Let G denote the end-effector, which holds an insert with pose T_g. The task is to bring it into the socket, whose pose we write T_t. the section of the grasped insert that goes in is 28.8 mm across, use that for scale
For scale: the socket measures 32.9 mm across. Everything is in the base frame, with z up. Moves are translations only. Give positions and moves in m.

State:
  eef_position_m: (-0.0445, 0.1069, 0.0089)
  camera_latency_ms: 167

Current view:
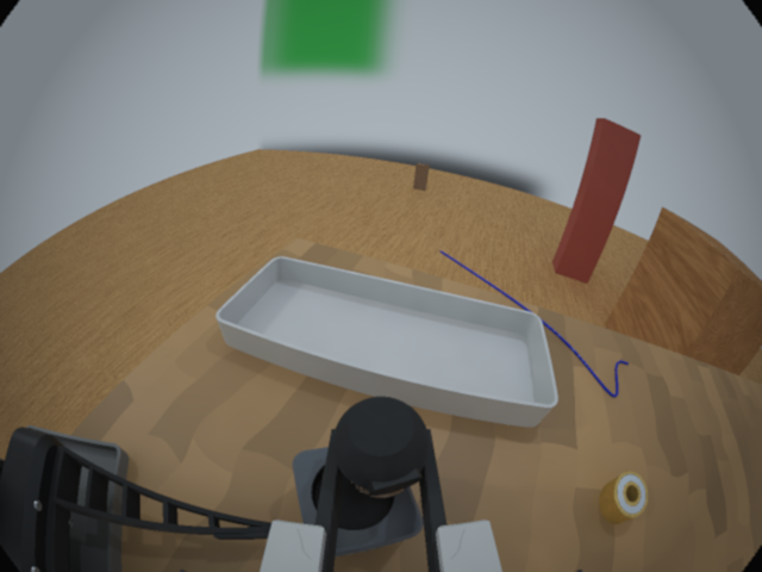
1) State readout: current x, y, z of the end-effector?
(-0.0445, 0.1069, 0.0089)
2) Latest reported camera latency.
167 ms
